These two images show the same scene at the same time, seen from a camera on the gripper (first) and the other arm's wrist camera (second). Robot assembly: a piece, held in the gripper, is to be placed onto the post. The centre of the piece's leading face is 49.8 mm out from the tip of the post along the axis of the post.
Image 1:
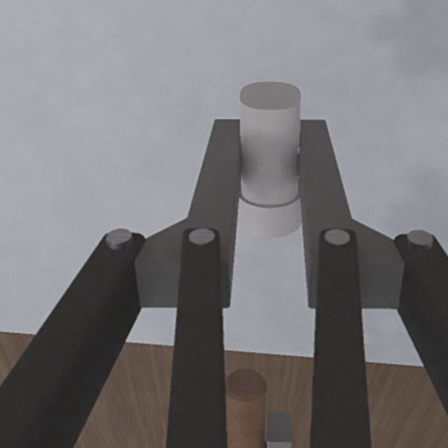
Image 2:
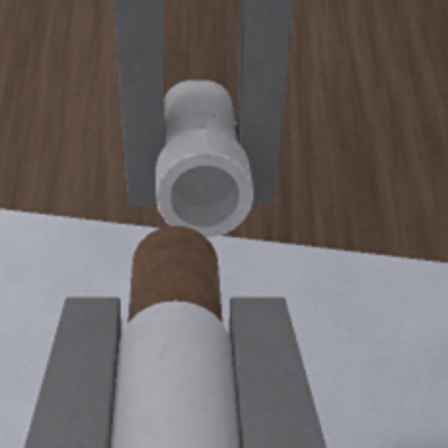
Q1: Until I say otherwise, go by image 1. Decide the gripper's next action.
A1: Tilt the piece's rear end 6.4° further from the camera, pivoting on its leading end. Move the piece 0.55 cm to the left and 0.94 cm nearer to the camera. Then guide it straight on.

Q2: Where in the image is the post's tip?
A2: (244, 381)

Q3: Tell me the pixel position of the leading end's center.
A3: (269, 217)

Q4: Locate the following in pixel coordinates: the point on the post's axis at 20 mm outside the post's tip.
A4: (245, 327)

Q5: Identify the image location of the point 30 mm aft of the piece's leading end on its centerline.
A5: (270, 119)

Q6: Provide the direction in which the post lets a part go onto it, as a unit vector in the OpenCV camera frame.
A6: [-0.03, 0.90, 0.43]

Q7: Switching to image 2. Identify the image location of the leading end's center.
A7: (204, 196)

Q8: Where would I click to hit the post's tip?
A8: (175, 262)

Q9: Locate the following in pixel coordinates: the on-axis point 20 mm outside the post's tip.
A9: (175, 210)

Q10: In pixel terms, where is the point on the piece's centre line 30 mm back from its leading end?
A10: (198, 127)

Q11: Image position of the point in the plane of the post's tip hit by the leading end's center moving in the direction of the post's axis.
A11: (211, 319)

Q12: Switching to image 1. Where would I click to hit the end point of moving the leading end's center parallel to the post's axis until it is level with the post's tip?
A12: (264, 358)
